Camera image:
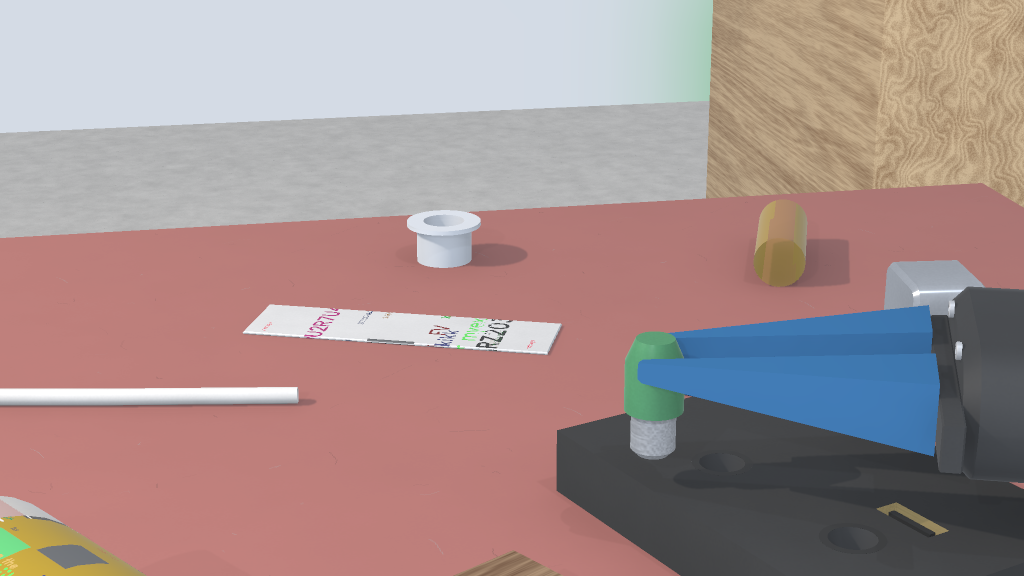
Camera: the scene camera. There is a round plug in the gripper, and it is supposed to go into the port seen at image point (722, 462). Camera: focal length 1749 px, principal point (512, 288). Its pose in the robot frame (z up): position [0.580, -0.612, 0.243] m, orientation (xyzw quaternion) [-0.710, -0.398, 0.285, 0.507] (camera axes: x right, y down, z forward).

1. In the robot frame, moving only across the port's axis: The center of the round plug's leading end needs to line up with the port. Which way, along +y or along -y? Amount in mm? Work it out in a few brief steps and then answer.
Move right ≈ 20.7 mm, along [0.61, 0.79, 0.00]
Move to the far side ≈ 15.5 mm, along [-0.79, 0.61, 0.00]
y: 20.7 × 0.79 + 15.5 × 0.61 = 25.8 mm
Final answer: 25.8 mm +y
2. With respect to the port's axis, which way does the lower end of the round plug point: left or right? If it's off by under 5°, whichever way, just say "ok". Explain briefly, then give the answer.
Lower end at (652, 453)
30 mm back along its center line: (655, 357)
If it were straight, that would be at (655, 357)
The difference has a component of 0.0 px right
At about 3.48 px/mm, that's 0.0 / 3.48 = 0.0 mm
Its rear end leans asin(0.0 / 30) = 0° that way
Final answer: ok
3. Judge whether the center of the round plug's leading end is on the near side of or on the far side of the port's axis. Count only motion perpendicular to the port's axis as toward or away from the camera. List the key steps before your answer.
Lower end at (652, 453), port at (722, 462)
Gap along the axis ≈ 9.1 mm
Pushed straight in, it lands at (651, 481)
Its miss has a component of 21.8 px to the near side
Scale that way ≈ 1.41 px/mm
Offset = 21.8 / 1.41 = 15.5 mm
Final answer: Near side
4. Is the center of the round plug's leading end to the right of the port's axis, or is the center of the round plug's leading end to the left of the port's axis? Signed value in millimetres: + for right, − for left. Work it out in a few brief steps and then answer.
Lower end at (652, 453), port at (722, 462)
Gap along the axis ≈ 9.1 mm
Pushed straight in, it lands at (651, 481)
Its miss has a component of 69.6 px left
Scale that way ≈ 3.36 px/mm
Offset = 69.6 / 3.36 = 20.7 mm
Final answer: -20.7
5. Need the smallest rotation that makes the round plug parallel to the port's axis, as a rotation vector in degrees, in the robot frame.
[0, 0, 0]
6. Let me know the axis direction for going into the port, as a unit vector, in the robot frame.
[0.00, 0.00, -1.00]
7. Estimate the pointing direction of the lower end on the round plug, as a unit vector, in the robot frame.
[0.00, 0.00, -1.00]
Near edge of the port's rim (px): (722, 472)
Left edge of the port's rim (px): (699, 461)
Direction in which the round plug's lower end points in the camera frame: [0.00, 0.95, 0.32]
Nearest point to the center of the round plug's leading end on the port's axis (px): (723, 434)
